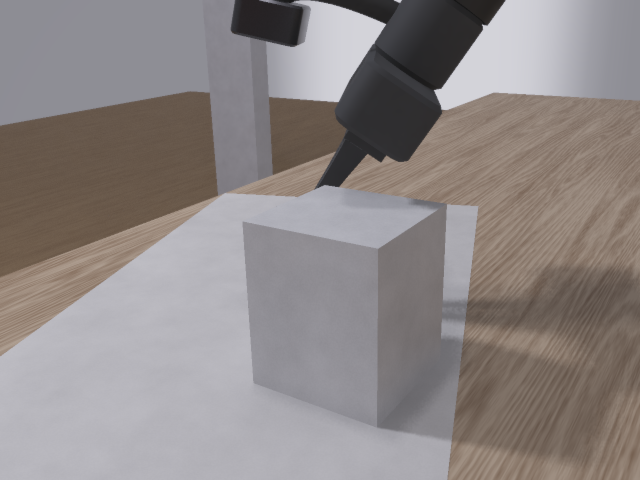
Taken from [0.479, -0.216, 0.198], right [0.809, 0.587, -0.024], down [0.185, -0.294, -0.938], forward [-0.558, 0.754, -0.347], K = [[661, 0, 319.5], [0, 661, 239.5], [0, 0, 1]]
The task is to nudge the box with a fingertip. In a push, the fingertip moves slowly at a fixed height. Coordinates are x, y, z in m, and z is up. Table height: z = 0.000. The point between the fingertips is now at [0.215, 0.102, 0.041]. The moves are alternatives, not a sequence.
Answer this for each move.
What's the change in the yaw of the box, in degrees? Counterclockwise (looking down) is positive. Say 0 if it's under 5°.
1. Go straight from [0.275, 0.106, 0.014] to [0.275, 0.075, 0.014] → 6
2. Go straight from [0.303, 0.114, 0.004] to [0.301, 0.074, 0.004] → 0
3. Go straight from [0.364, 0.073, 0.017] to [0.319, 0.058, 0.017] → 0
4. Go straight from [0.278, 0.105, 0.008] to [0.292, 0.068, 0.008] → 0
